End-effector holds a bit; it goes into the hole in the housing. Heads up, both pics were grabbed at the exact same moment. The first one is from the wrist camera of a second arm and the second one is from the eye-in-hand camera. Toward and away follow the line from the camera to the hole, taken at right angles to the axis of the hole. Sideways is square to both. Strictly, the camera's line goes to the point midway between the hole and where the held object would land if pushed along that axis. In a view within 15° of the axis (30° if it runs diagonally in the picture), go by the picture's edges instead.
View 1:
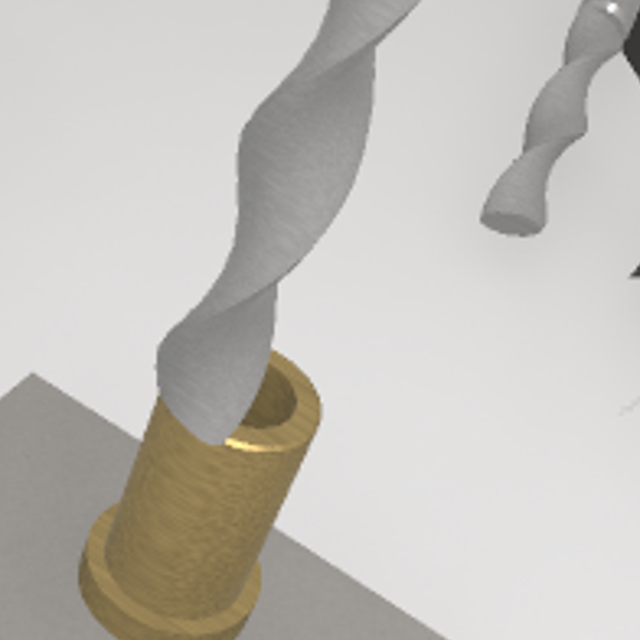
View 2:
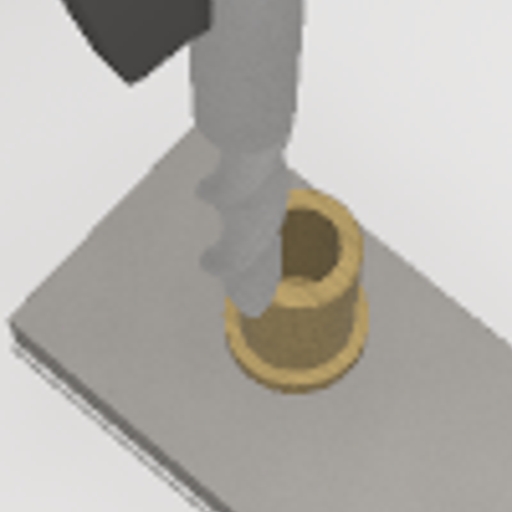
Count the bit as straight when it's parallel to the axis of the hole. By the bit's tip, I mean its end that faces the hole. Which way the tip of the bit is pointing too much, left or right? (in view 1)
It points too much to the left.
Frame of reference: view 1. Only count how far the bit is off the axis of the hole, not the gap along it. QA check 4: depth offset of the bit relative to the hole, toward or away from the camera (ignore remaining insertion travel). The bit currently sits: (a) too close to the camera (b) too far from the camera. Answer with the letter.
a
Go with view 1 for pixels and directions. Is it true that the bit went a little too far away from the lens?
No
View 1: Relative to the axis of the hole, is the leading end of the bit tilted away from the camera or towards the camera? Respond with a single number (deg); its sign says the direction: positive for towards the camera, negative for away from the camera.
-2
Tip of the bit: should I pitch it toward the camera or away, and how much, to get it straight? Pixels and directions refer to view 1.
Toward, 2°
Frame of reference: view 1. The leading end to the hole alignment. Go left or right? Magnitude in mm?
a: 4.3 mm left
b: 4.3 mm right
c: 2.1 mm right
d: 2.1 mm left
b
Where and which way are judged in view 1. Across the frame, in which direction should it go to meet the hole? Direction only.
right
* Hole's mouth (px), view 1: (246, 389)
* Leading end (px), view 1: (191, 407)
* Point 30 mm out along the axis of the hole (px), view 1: (342, 147)
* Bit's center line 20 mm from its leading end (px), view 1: (257, 252)
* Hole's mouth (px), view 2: (299, 246)
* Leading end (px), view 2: (240, 282)
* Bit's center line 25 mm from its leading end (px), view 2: (241, 217)
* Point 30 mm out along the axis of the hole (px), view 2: (304, 151)
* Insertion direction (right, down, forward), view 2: [-0.02, 0.29, 0.96]
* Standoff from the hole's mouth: 2.4 mm
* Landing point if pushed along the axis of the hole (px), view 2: (240, 289)
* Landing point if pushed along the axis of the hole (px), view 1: (184, 425)
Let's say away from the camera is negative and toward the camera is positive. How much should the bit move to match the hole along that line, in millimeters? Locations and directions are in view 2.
-5.7 mm
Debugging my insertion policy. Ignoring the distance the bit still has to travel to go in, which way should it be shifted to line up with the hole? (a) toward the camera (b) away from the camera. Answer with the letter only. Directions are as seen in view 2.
b
